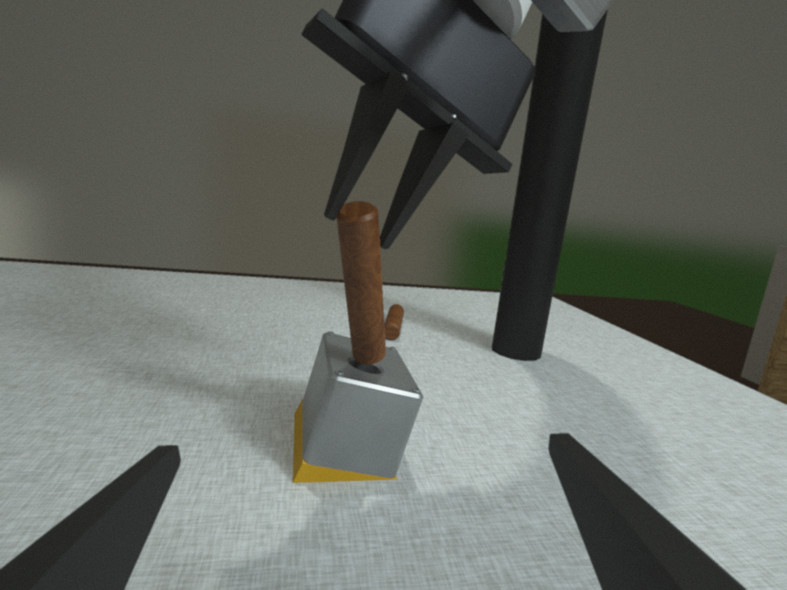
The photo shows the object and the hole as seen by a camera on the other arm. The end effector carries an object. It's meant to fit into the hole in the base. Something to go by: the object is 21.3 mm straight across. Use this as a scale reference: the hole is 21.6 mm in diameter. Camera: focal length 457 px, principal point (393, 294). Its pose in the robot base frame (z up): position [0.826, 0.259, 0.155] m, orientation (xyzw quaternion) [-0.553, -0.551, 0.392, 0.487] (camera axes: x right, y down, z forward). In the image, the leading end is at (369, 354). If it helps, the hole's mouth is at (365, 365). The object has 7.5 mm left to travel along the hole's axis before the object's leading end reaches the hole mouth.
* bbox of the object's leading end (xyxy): [355, 345, 383, 364]
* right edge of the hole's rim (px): (381, 370)
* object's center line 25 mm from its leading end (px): (366, 324)
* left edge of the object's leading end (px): (356, 353)
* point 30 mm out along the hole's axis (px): (380, 321)
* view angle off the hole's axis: 70.9 degrees
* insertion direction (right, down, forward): [-0.31, 0.94, 0.17]
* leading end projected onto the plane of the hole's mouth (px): (365, 365)

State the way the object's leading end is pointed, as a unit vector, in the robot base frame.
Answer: [-0.40, 0.16, -0.90]

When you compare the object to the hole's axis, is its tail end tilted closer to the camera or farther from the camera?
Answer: closer

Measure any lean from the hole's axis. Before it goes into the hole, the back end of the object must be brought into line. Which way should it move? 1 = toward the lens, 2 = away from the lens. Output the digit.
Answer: 2

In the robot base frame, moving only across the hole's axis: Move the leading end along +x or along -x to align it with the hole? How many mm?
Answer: 0 mm

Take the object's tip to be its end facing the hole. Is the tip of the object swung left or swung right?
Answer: It's swung right.

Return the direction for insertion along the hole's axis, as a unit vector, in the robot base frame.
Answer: [0.02, -0.21, -0.98]
